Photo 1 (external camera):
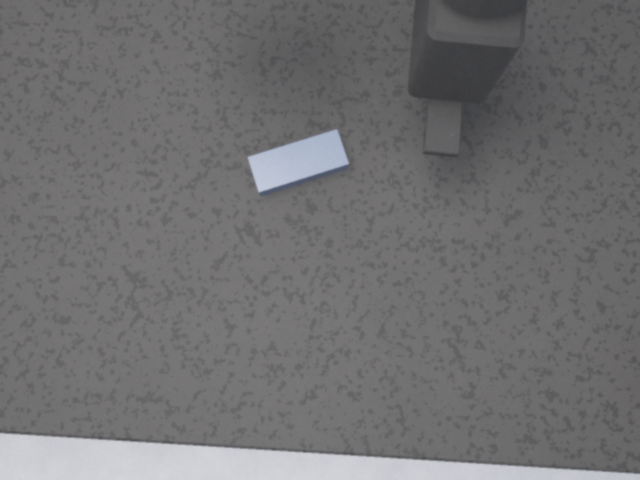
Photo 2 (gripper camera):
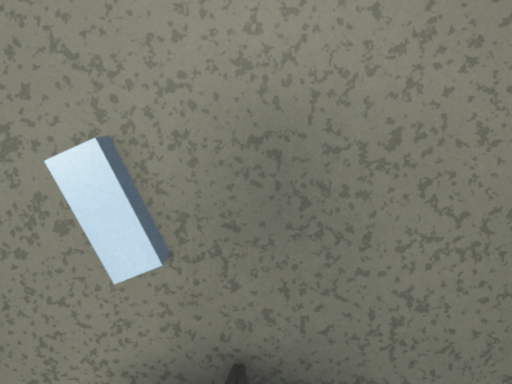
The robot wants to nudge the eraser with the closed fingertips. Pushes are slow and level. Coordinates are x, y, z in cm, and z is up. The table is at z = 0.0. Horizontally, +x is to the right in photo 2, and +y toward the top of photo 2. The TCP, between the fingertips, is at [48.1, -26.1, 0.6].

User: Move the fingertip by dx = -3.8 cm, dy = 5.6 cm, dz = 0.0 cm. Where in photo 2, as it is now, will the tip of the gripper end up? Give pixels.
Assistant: [139, 245]

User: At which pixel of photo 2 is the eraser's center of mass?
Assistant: [111, 210]

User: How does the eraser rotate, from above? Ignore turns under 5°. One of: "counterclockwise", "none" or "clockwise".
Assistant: none
